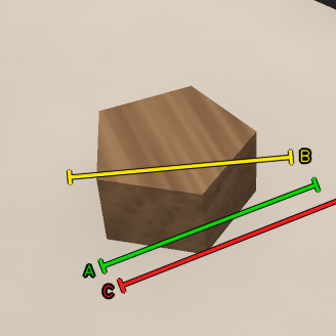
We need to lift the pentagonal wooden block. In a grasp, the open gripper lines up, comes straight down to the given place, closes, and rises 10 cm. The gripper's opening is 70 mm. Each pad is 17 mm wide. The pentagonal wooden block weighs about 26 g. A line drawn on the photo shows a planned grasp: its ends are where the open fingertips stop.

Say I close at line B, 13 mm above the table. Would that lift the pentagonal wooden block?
Yes.
